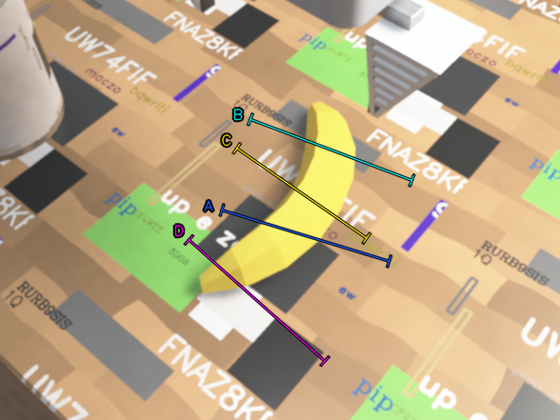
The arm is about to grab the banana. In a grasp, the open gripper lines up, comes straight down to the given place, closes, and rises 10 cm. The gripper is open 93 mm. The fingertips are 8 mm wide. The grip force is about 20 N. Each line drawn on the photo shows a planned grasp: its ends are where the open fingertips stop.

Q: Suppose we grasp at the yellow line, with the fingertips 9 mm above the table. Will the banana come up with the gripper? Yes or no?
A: Yes
